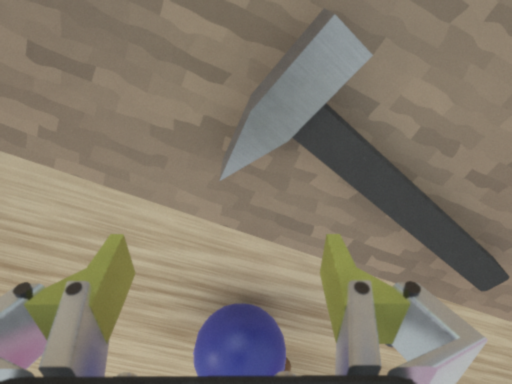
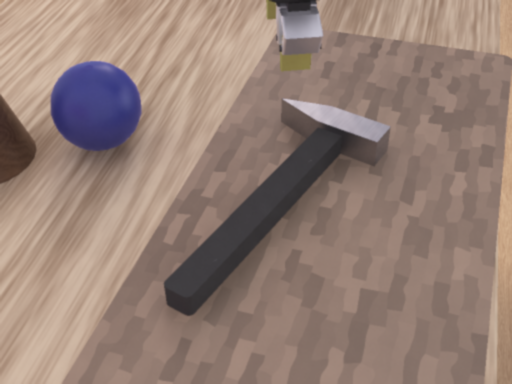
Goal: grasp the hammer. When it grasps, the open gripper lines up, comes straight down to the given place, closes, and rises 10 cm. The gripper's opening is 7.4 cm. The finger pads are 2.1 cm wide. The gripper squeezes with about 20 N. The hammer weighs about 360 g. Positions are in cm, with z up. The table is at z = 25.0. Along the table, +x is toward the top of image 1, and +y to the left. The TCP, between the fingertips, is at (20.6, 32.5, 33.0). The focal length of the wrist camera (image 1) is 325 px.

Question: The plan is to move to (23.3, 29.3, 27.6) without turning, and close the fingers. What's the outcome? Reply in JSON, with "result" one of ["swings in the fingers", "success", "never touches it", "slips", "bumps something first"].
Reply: {"result": "never touches it"}

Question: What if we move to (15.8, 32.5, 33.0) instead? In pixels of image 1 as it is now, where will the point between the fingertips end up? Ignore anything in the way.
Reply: (232, 327)

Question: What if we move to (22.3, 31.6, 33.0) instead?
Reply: (248, 220)

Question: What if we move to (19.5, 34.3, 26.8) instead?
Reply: (202, 187)
